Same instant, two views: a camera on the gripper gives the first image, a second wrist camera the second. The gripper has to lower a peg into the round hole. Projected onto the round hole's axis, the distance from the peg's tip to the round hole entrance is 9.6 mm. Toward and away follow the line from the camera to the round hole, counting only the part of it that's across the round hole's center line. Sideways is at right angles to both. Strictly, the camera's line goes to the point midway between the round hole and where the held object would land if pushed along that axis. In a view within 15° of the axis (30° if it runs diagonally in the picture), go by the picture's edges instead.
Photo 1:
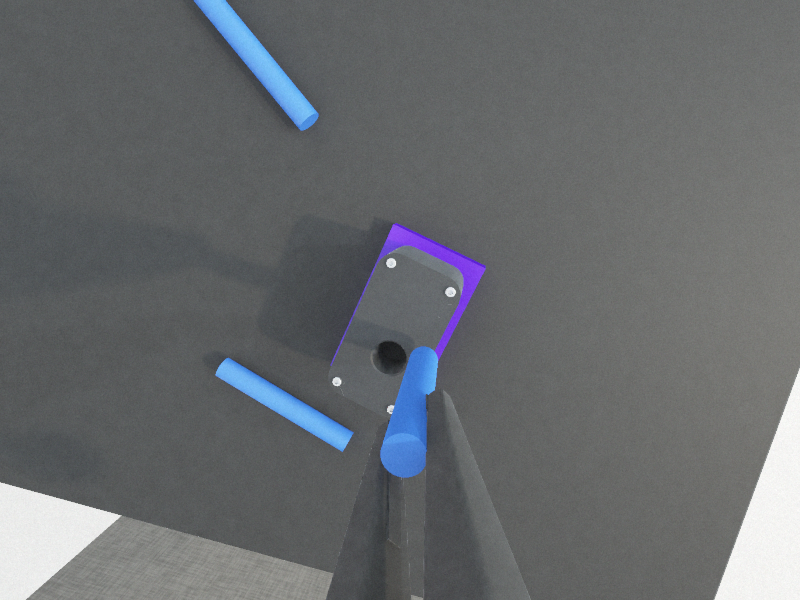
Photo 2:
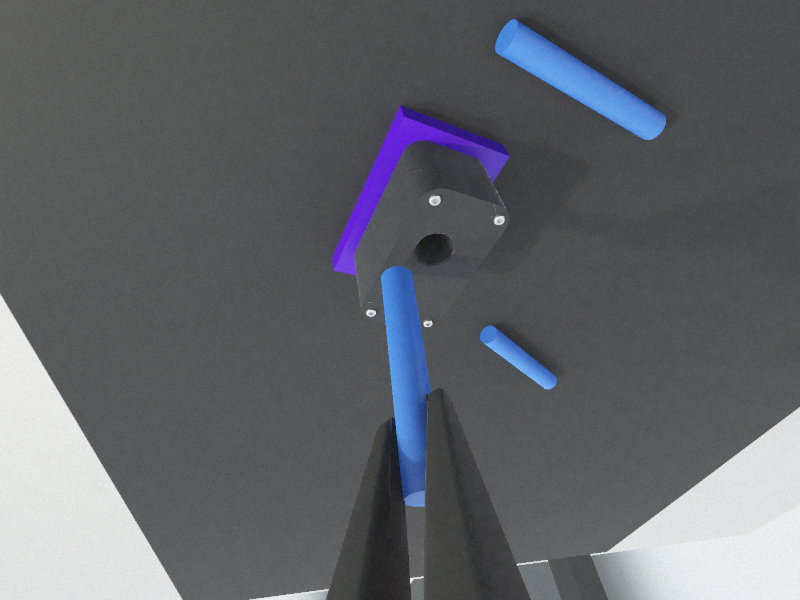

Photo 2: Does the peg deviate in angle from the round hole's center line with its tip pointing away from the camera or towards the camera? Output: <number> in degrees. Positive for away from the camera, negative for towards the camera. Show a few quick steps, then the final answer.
If it were straight, the peg would be seen about 44° from end-on
It's seen about 46° from end-on
Its rear end leans 46 - 44 = 2° away from the camera, so its tip points towards the camera
Answer: -2
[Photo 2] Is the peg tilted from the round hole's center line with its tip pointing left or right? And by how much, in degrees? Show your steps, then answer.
Tip at (396, 277)
50 mm back along its center line: (411, 388)
If it were straight, that would be at (420, 384)
The difference has a component of 10.3 px left
At about 3.12 px/mm, that's 10.3 / 3.12 = 3.3 mm
Its rear end leans asin(3.3 / 50) = 4° that way, so its tip points right
Answer: Right, 4 degrees
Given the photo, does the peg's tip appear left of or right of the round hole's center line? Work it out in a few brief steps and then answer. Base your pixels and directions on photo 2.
Tip at (396, 277), round hole at (434, 250)
Gap along the axis ≈ 9.6 mm
Pushed straight in, it lands at (393, 261)
Its miss has a component of 43.0 px left
Scale that way ≈ 2.49 px/mm
Offset = 43.0 / 2.49 = 17.3 mm
Answer: Left
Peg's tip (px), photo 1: (423, 360)
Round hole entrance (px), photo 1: (389, 358)
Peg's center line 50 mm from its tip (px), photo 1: (414, 404)
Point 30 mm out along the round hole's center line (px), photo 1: (374, 382)
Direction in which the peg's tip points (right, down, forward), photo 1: [0.11, -0.16, 0.98]
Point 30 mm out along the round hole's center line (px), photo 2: (451, 303)
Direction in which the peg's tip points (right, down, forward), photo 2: [-0.10, -0.74, 0.66]
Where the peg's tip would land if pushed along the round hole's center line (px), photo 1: (426, 353)
